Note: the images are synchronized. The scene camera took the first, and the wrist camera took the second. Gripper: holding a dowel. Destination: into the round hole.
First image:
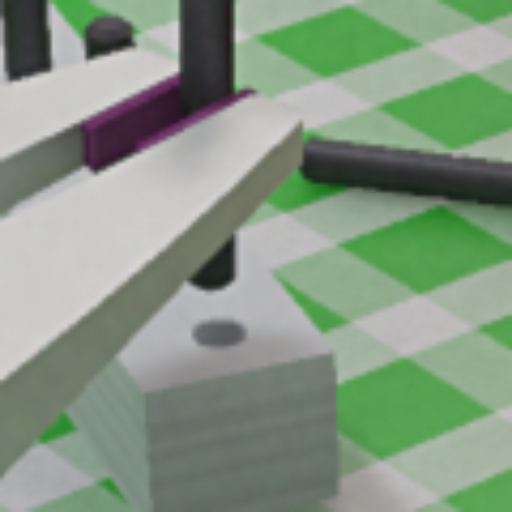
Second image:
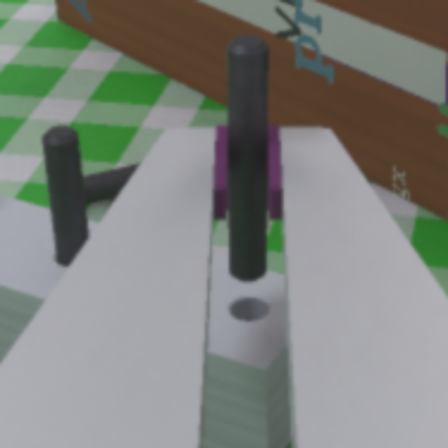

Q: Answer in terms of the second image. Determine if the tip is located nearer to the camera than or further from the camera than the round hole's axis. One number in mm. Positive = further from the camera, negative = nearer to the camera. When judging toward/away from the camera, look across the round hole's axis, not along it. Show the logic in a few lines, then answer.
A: The second image: tip at [247, 274], round hole at [249, 307]
The first image: tip at [210, 282], round hole at [219, 332]
Let g be the gap along the axis, d the offset away from the second image's camera, and s the offset to the right in the second image
s ≈ 0.0 mm
In the second image it looks 4.6 mm out along the axis: 0.81 g + 0.59 d = 4.6
In the first image it looks -0.7 mm across the axis (right is positive): 0.65 d + 0.76 s = -0.7
Solving: g = 6.5 mm, d = -1.1 mm
Answer: -1.1
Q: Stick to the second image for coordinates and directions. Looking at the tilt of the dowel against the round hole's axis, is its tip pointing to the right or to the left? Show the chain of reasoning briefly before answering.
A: Tip at [247, 274]
30 mm back along its center line: [247, 85]
If it were straight, that would be at [239, 86]
The difference has a component of 8.8 px to the right
At about 7.54 px/mm, that's 8.8 / 7.54 = 1.2 mm
Its back end leans asin(1.2 / 30) = 2° that way, so its tip points to the left
Answer: left
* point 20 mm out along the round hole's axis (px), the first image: [211, 162]
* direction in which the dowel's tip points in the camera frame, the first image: [-0.07, 0.83, 0.55]
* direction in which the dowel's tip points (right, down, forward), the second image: [0.00, 0.91, 0.42]
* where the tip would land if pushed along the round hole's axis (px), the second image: [249, 312]
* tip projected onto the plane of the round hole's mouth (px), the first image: [213, 336]
